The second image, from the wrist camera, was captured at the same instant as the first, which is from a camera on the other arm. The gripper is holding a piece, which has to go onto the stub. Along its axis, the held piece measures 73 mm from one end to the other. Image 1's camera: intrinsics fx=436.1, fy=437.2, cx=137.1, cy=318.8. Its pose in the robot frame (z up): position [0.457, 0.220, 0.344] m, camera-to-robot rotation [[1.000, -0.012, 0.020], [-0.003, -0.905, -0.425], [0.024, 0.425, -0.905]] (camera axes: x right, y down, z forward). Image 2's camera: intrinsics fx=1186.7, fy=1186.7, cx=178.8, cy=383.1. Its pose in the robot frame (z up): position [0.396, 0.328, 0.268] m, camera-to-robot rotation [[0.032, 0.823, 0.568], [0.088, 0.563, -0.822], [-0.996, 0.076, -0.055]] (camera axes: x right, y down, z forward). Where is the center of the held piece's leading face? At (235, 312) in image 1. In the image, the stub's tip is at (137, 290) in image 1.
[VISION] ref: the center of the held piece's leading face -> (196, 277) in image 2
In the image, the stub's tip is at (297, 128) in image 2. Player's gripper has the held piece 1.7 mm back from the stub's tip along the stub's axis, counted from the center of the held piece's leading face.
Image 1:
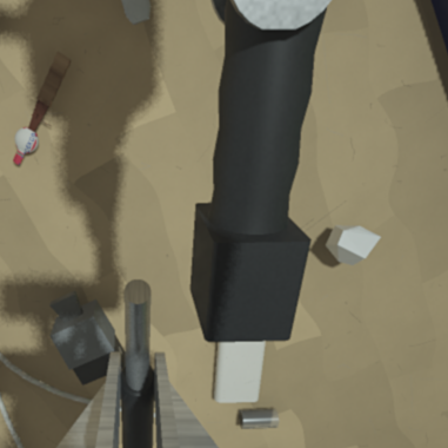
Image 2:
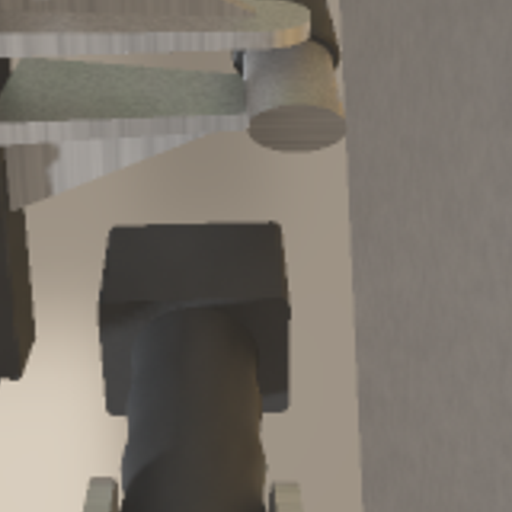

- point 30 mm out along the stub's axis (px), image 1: (137, 169)
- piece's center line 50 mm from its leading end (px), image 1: (268, 53)
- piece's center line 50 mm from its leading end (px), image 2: (193, 501)
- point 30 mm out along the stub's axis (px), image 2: (312, 231)
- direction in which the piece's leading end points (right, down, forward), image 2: [0.02, -0.56, 0.83]
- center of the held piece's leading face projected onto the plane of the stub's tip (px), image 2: (196, 272)
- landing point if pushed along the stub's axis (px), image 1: (234, 318)
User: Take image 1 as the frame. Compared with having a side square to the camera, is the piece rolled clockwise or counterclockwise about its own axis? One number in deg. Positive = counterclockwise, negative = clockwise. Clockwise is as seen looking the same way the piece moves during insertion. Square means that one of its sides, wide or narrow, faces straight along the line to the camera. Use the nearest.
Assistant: 16.2
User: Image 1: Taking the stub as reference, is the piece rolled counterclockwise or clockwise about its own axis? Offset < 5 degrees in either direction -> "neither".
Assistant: neither
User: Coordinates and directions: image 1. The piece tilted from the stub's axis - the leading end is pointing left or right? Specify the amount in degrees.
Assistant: right, 0.3 degrees
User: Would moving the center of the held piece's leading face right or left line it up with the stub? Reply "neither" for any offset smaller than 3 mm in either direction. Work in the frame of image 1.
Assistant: left
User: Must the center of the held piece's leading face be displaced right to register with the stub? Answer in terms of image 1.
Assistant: no
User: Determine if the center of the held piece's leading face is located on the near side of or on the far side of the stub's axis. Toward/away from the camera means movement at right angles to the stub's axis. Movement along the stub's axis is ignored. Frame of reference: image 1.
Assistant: near side
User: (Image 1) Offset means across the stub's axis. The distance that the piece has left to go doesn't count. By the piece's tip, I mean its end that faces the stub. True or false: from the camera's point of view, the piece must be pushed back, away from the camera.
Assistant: True
